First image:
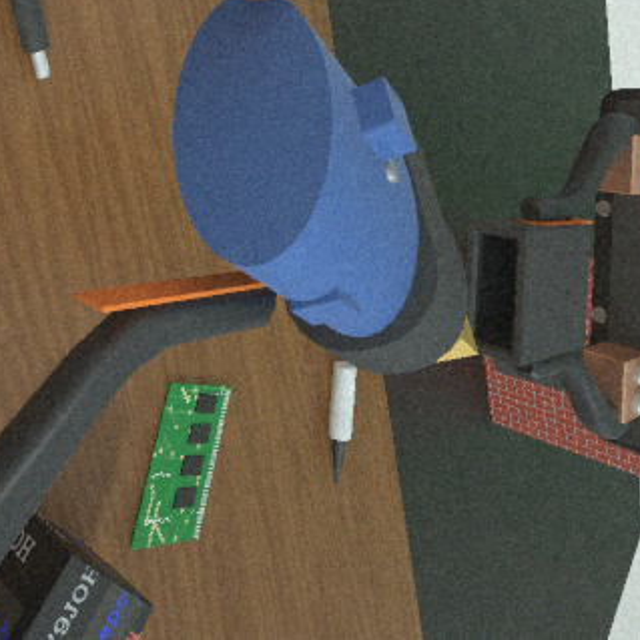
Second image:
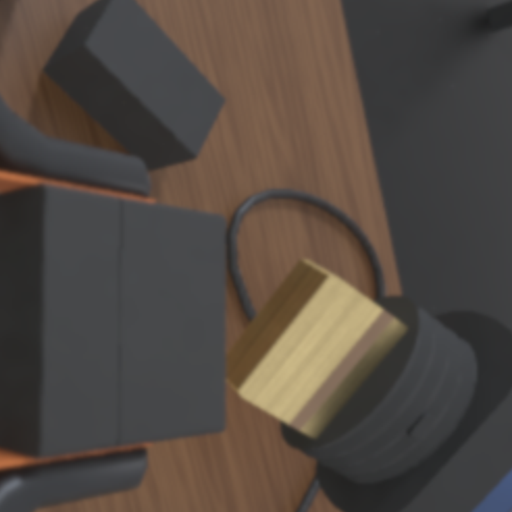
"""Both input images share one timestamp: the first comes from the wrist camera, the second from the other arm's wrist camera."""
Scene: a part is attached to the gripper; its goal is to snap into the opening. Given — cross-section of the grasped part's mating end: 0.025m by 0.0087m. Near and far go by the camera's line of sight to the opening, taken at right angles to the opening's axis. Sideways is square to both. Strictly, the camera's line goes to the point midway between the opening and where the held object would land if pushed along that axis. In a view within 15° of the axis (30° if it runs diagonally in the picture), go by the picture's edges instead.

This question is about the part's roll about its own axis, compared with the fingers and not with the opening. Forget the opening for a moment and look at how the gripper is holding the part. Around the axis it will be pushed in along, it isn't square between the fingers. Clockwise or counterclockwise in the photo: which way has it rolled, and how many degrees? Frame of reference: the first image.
counterclockwise, 26 degrees
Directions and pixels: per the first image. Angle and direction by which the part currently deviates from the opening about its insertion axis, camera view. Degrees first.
30° counterclockwise
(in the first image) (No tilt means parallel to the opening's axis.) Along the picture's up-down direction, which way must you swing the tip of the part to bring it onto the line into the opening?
Upward
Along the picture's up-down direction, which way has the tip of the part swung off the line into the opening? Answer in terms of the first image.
Downward
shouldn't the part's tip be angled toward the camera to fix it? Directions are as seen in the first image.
yes
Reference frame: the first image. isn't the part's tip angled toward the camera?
no
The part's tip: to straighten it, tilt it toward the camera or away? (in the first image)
Toward, by 21°.
